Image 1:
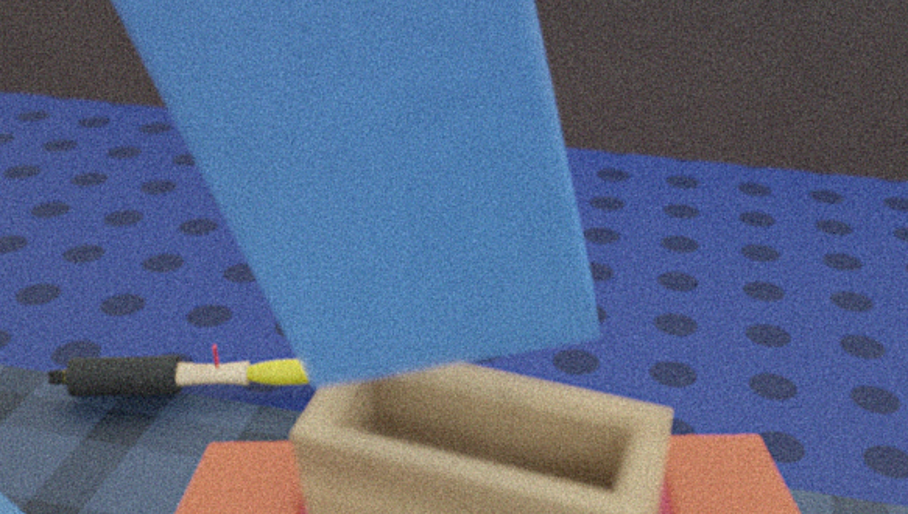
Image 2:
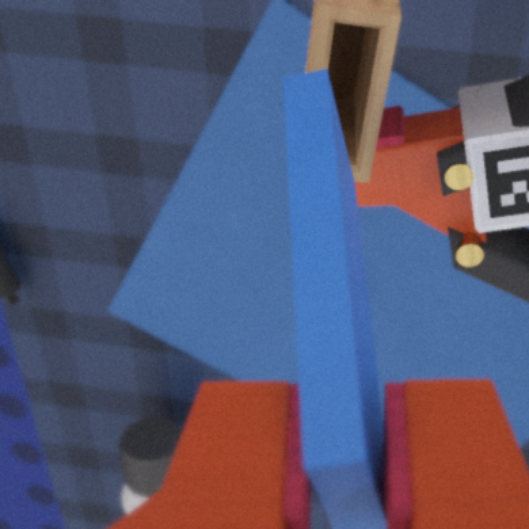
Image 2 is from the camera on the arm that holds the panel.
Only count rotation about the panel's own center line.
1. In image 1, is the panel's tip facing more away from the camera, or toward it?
Away

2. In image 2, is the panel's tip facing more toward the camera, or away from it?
Away

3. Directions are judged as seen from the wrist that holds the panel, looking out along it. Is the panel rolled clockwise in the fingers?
No

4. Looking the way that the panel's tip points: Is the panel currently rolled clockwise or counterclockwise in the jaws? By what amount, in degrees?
Counterclockwise, 10°
